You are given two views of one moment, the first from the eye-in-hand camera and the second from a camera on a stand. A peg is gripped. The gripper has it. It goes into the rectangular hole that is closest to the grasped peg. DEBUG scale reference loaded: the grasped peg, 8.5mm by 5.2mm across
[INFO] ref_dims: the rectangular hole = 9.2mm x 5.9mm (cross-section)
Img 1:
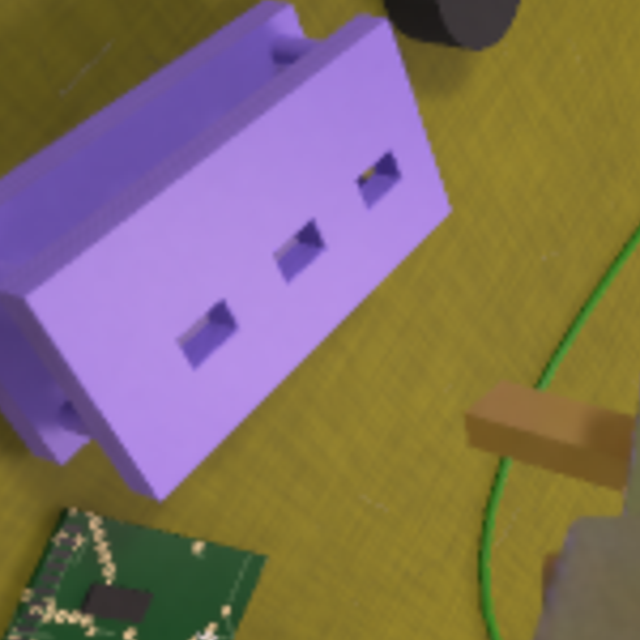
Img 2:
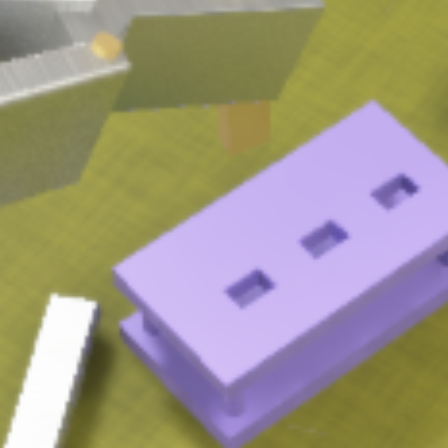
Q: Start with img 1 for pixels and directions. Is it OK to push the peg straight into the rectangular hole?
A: No. Twist the peg 14 degrees anticlockwise, as seen from its back end. Then push it straight in.
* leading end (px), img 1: [485, 412]
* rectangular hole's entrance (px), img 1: [209, 334]
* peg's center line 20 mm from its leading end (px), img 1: [618, 451]
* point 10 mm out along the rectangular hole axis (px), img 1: [262, 349]
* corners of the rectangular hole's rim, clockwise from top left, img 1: [177, 340], [223, 299], [239, 329], [195, 370]
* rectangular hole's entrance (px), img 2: [250, 288]
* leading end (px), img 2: [244, 139]
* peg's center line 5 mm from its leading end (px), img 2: [244, 122]
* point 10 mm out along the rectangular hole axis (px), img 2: [248, 259]
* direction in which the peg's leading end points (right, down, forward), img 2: [0.00, 0.62, 0.79]
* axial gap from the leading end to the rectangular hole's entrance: 47.9 mm
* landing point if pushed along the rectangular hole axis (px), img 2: [251, 287]
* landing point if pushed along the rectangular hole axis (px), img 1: [210, 333]
